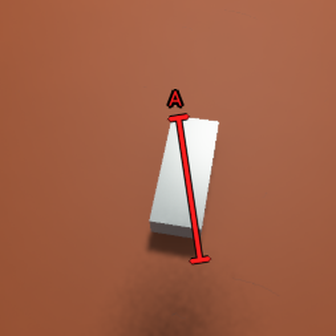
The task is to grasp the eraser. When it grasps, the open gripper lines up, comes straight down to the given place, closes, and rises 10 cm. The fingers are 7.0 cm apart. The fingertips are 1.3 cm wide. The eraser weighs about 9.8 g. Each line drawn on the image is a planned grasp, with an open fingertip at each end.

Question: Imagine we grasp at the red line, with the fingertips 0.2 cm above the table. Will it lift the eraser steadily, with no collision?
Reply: Yes.
